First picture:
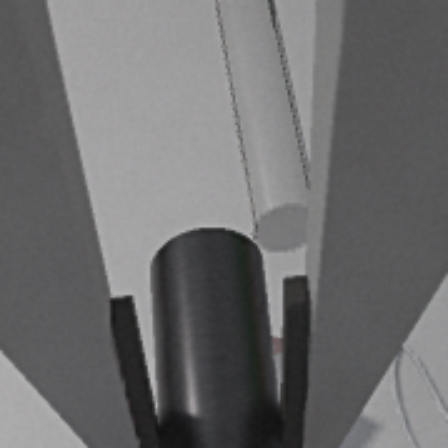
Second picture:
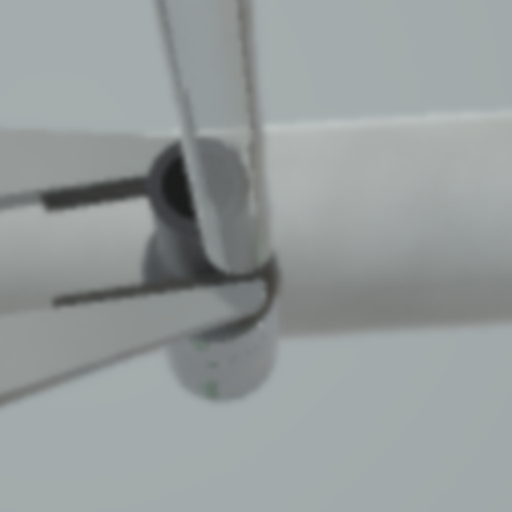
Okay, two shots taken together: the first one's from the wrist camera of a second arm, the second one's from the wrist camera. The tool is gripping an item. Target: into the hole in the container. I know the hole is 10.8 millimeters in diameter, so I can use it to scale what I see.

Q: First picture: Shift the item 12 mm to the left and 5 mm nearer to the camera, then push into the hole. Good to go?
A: Not yet. Swing the item's rear end 3° to the right, pivoting on its tip. Then make that move, and push it straight in.
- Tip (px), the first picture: [286, 228]
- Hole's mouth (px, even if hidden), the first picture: [206, 267]
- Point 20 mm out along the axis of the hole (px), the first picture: [196, 159]
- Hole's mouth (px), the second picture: [197, 184]
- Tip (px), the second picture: [239, 240]
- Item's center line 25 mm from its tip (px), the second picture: [230, 181]
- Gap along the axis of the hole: 10 mm
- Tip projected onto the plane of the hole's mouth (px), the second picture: [240, 256]
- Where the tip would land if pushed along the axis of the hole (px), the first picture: [293, 281]
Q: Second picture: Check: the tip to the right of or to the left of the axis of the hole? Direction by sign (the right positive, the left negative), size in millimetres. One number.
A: +5
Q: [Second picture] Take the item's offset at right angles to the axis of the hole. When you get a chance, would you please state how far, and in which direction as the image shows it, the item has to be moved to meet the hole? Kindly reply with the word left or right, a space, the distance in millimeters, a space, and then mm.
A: left 5 mm
